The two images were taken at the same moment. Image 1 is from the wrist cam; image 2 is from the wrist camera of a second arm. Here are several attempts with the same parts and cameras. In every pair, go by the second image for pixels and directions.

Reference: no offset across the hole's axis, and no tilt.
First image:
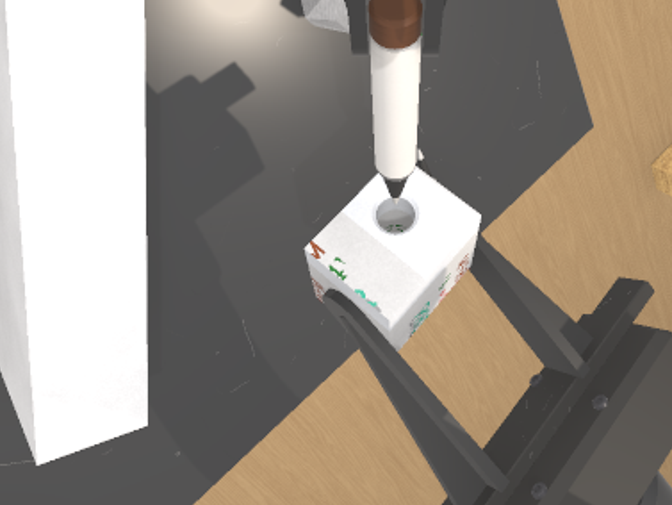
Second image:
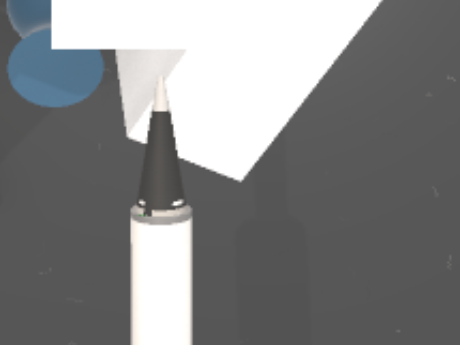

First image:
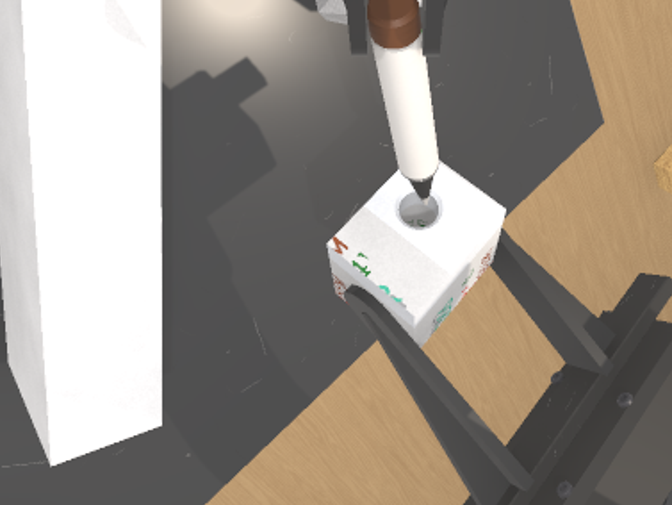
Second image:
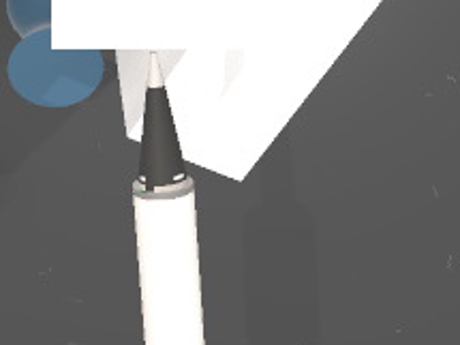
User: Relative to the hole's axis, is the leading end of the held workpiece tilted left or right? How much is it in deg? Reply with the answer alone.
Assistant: 4° left
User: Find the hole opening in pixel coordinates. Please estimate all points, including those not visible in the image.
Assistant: (160, 36)
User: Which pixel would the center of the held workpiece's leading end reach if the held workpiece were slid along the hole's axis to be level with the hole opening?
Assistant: (153, 37)

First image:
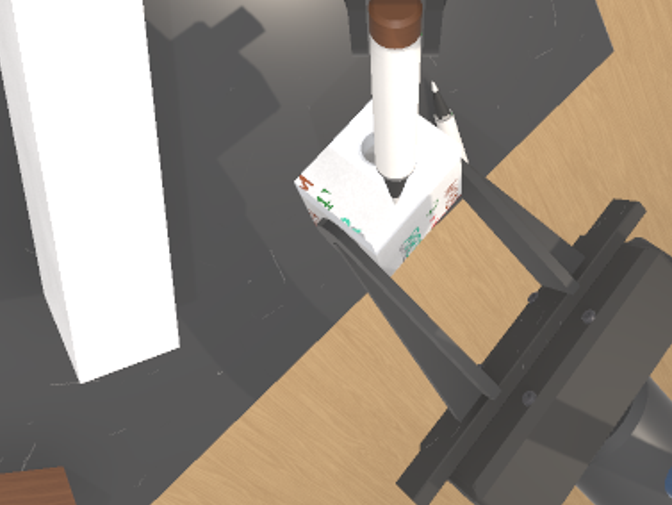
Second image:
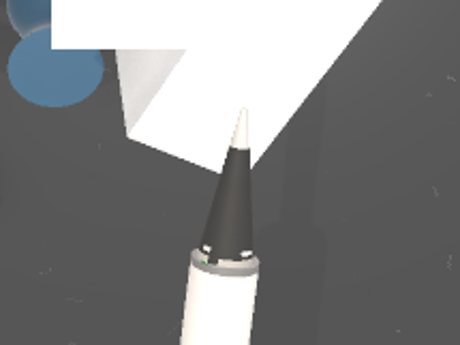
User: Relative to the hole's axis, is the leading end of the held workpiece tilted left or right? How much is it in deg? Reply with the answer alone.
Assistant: 7° right
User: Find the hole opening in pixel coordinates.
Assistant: (160, 36)
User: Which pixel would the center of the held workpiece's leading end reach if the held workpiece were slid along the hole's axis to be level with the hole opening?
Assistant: (244, 49)
